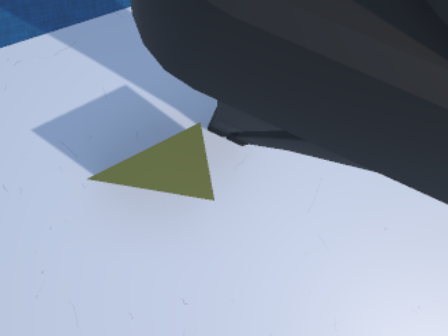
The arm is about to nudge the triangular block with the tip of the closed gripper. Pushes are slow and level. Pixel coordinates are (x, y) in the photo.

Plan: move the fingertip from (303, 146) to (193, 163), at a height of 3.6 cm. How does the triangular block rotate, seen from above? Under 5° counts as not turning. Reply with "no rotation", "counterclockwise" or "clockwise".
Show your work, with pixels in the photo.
In the photo, it goes mostly left.
The center of mass is at (165, 167).
The push's line passes through the center of mass.
Pushing left, through the center of mass, slides it with almost no turn.
Answer: no rotation
